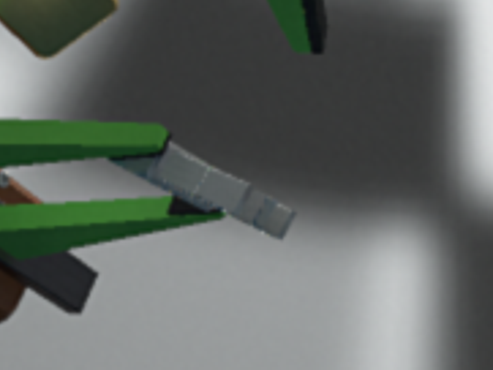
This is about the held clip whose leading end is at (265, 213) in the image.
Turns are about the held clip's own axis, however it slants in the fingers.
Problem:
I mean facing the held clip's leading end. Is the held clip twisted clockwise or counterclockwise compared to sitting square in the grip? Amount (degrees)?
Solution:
counterclockwise, 11 deg
